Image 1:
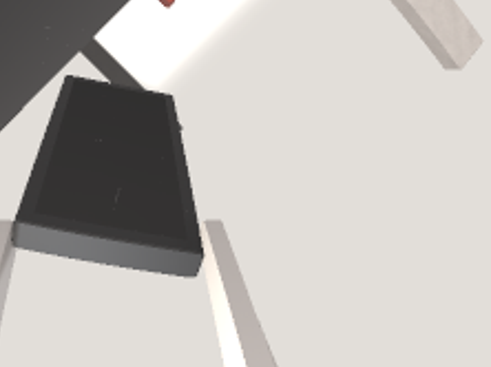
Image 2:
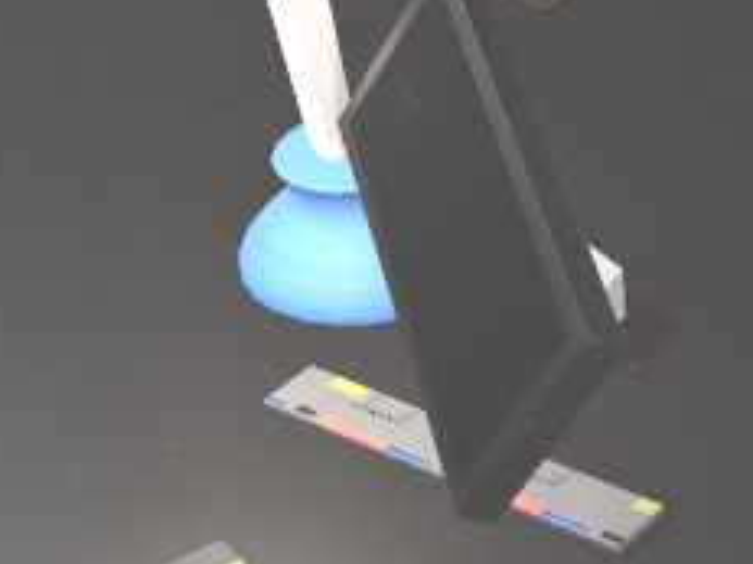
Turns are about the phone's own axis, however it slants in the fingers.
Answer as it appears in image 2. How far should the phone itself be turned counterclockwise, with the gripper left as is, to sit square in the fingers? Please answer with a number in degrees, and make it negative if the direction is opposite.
-11
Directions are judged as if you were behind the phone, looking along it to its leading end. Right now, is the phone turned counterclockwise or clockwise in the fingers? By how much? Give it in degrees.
clockwise, 11°
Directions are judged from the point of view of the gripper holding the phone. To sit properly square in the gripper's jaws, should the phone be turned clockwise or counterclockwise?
counterclockwise
